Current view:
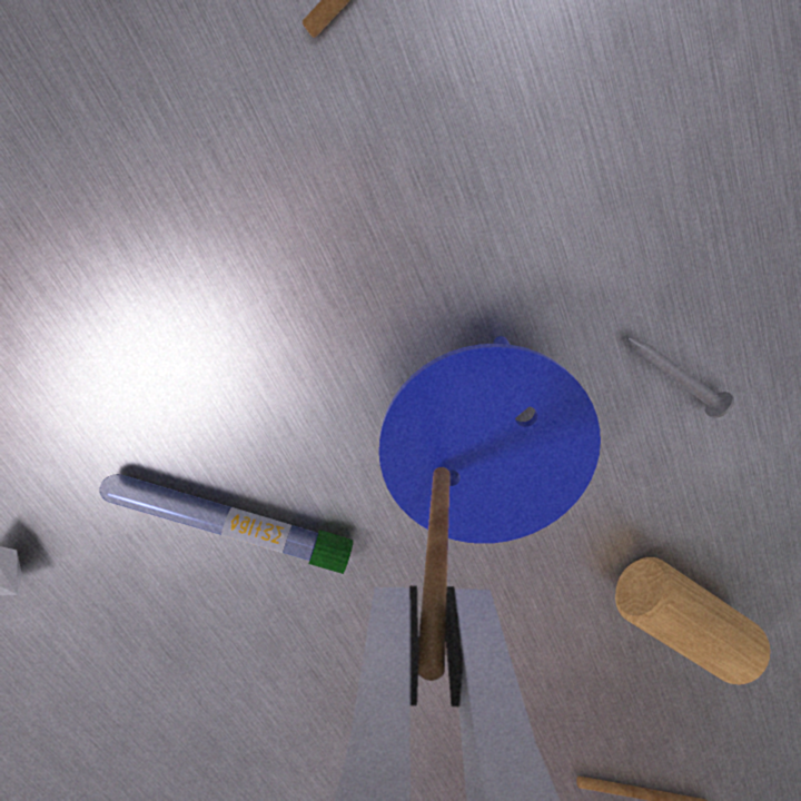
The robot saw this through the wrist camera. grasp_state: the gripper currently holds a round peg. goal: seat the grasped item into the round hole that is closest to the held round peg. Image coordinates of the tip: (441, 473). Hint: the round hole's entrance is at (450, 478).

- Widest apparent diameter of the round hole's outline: 19 px
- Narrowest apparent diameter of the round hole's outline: 16 px
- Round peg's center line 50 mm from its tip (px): (434, 589)
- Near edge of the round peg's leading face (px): (440, 467)
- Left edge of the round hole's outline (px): (441, 479)
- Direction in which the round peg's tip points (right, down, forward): [0.10, -0.34, 0.93]
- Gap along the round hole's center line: 2.5 mm
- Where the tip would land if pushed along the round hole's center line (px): (441, 469)
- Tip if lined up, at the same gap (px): (451, 482)
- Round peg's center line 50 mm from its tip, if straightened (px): (455, 596)
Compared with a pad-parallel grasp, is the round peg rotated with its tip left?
No
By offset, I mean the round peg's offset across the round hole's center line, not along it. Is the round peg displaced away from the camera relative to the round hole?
No
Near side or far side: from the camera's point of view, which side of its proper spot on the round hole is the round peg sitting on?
Near side
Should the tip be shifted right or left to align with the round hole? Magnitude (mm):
Right, 2.6 mm
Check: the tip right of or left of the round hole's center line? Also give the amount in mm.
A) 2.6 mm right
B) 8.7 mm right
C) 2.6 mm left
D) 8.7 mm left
C
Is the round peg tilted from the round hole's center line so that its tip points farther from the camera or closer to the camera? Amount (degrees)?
Farther, 3°
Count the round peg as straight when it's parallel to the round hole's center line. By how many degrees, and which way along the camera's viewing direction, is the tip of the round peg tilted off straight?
3° away from the camera
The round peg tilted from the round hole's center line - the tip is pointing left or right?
Right
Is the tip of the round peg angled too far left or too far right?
Too far right
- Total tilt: 5°
